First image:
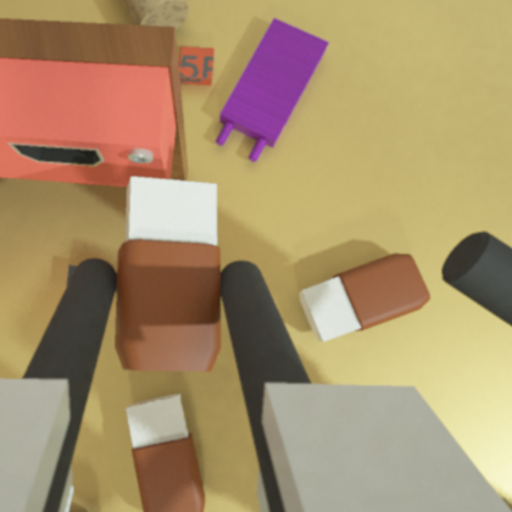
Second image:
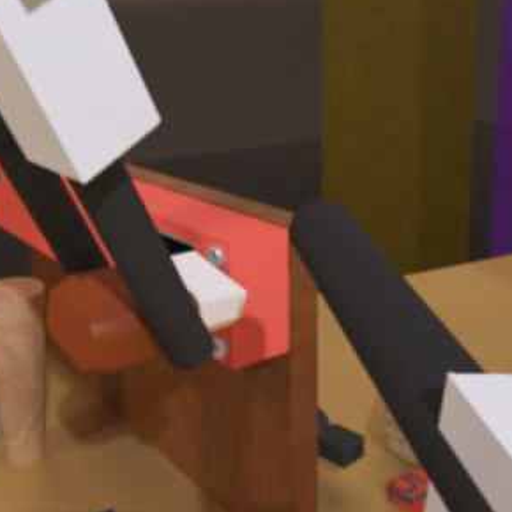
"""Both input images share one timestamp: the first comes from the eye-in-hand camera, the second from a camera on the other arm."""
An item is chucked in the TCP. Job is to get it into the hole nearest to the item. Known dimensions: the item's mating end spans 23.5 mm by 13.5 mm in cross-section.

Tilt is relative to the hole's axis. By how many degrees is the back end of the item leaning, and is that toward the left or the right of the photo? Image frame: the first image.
4°, toward the right.

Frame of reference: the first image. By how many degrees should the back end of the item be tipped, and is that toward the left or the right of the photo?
4°, toward the left.

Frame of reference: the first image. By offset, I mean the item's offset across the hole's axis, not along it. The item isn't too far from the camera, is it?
No, it isn't.

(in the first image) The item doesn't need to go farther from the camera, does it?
Yes, it does.

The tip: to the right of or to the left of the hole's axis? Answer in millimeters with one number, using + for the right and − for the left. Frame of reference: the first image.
+32

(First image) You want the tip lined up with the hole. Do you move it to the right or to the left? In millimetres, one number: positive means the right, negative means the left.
-32

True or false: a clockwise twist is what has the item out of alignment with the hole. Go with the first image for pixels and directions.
True

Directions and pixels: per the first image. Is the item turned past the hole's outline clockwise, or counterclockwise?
clockwise

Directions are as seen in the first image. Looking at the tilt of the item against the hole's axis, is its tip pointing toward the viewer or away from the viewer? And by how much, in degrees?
away, 4 degrees

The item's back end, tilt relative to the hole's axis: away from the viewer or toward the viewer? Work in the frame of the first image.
toward

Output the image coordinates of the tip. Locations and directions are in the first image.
x=169, y=187

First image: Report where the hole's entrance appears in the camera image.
x=59, y=155

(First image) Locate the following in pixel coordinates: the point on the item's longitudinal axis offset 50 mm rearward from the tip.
x=166, y=369

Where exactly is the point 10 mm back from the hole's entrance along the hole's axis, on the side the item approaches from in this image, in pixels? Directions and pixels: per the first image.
x=55, y=188

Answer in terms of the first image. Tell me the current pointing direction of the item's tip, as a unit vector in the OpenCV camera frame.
[0.02, -0.97, 0.23]

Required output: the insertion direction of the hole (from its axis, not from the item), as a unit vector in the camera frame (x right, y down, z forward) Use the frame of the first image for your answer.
[0.10, -0.98, 0.17]

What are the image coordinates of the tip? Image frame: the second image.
x=215, y=290

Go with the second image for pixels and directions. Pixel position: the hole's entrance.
x=174, y=258

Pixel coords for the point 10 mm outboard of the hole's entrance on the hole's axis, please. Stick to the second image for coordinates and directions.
x=149, y=264

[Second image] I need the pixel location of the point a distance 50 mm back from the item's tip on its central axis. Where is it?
x=69, y=328

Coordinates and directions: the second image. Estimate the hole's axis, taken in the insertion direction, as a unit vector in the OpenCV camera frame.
[0.88, -0.15, 0.45]

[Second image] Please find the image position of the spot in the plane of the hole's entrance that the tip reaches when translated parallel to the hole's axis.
x=235, y=285

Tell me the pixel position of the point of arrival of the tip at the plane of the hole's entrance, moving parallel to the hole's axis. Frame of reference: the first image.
x=171, y=163
